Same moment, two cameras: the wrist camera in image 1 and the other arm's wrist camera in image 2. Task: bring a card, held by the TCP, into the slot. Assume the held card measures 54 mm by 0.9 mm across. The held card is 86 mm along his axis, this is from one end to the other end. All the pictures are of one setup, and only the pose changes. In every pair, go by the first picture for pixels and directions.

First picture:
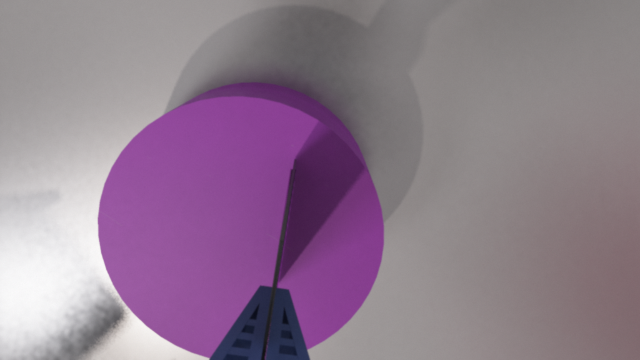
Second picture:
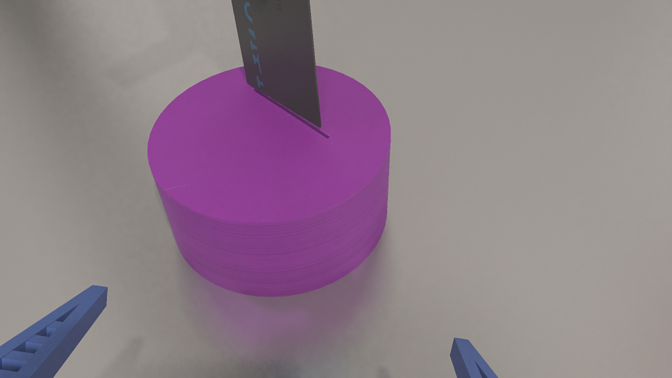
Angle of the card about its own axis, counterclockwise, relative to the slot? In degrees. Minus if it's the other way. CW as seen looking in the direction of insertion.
0
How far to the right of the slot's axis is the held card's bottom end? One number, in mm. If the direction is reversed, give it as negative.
+0.1
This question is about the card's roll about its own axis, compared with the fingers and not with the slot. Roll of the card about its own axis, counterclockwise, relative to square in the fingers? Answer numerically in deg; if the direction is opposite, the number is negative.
0
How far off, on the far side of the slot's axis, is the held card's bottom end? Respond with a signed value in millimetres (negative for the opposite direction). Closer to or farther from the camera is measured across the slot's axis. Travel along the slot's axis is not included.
-4.8

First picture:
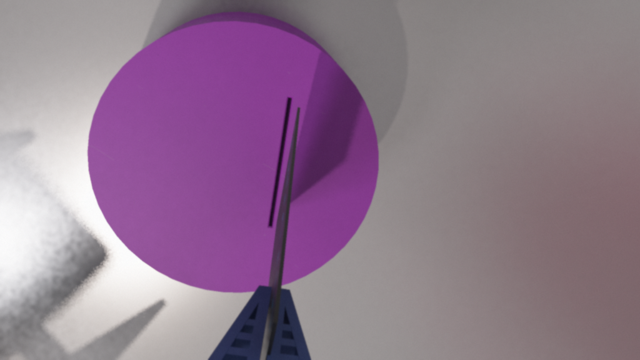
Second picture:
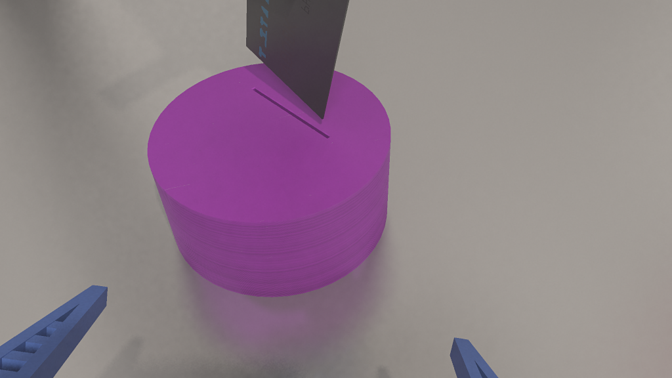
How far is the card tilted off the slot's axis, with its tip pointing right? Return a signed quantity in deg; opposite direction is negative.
+9
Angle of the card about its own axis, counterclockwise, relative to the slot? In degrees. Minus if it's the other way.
0
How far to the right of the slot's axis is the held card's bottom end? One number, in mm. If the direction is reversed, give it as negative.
+2.7
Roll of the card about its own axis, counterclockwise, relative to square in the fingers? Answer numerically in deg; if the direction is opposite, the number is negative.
-2
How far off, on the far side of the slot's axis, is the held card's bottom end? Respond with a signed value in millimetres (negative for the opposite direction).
-3.3

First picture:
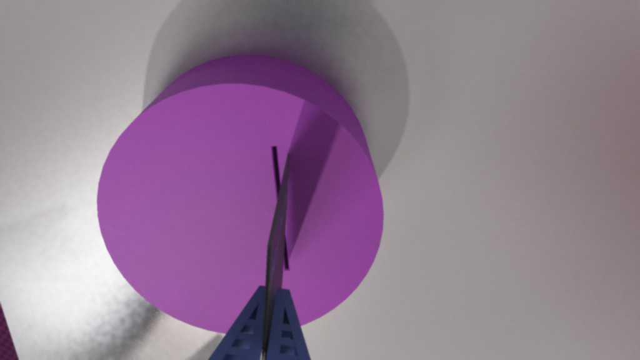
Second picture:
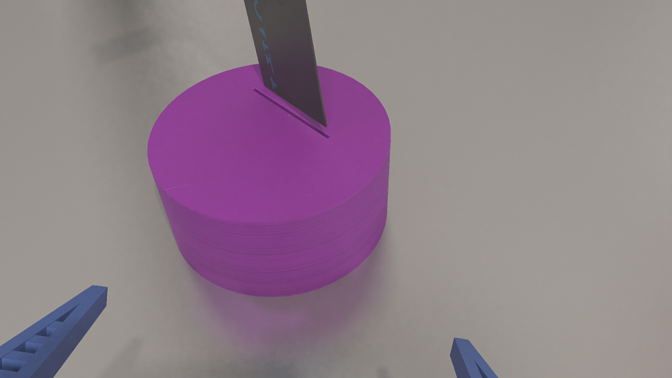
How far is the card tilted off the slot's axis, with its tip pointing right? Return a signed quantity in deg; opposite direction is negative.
+2
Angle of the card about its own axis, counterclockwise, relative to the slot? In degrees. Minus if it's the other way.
-8
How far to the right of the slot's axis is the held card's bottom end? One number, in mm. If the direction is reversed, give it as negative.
+1.8
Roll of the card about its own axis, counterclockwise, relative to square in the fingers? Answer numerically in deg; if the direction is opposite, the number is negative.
+5
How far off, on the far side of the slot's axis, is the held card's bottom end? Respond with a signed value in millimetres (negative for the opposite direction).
+1.8

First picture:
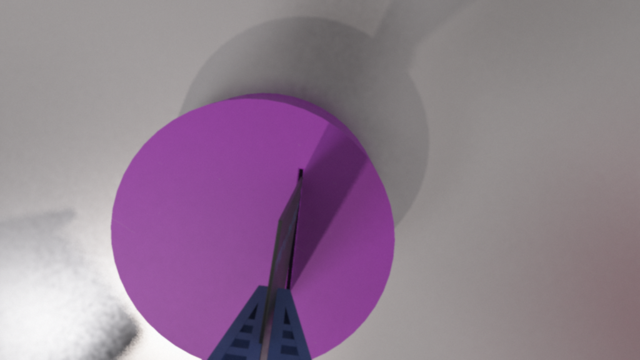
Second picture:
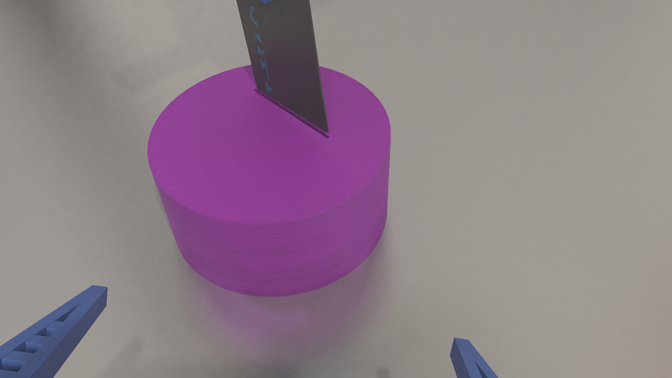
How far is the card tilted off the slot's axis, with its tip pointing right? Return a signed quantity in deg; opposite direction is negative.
+2
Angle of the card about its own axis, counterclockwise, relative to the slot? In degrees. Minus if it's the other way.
-3
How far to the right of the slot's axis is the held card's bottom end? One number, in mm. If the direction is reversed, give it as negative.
-0.6
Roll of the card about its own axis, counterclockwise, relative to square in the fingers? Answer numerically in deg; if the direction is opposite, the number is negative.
0
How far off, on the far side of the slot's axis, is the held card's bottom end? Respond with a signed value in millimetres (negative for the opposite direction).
+2.5
